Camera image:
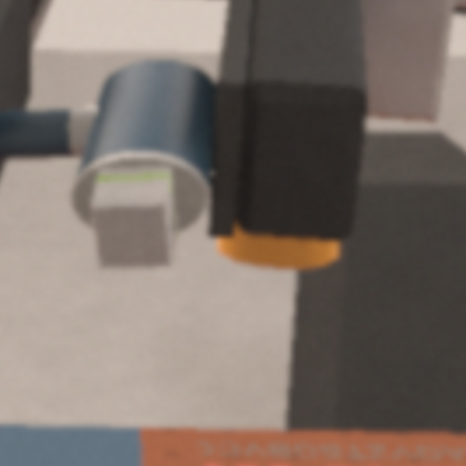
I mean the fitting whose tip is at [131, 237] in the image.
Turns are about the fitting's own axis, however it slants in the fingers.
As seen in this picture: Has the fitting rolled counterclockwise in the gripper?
yes
